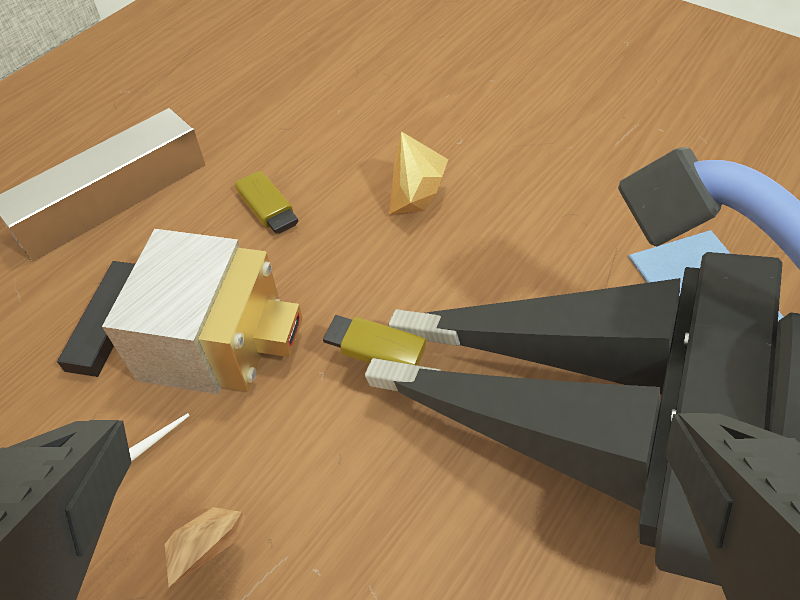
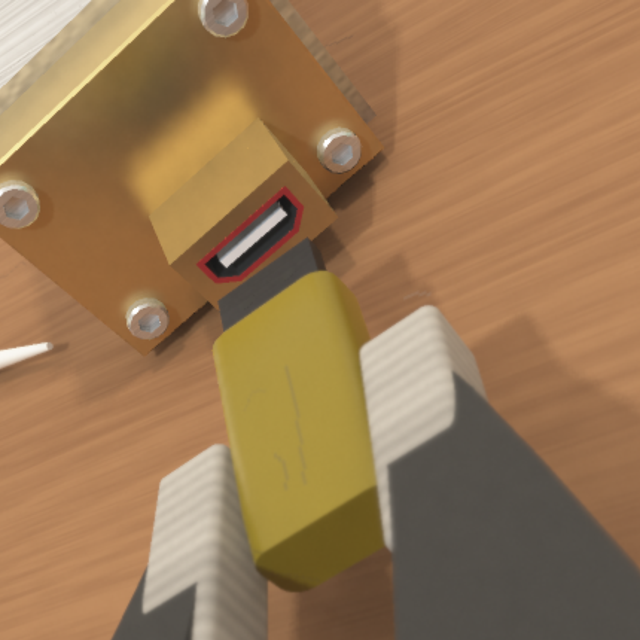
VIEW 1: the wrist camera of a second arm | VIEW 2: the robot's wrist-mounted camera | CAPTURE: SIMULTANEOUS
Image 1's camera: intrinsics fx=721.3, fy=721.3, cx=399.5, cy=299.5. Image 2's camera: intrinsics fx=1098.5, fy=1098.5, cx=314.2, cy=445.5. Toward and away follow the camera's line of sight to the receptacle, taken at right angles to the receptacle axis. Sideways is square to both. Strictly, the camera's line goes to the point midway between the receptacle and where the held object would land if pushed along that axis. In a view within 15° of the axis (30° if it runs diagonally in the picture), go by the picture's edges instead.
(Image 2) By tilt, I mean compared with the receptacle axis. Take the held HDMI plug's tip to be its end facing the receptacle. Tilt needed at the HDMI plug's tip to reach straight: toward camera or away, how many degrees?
Away, 3°

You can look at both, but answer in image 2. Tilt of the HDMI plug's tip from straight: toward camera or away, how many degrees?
Toward, 3°

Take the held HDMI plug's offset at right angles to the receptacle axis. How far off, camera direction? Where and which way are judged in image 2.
4.2 mm too close to the camera.

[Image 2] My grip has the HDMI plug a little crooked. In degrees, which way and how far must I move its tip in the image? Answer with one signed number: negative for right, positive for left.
9°
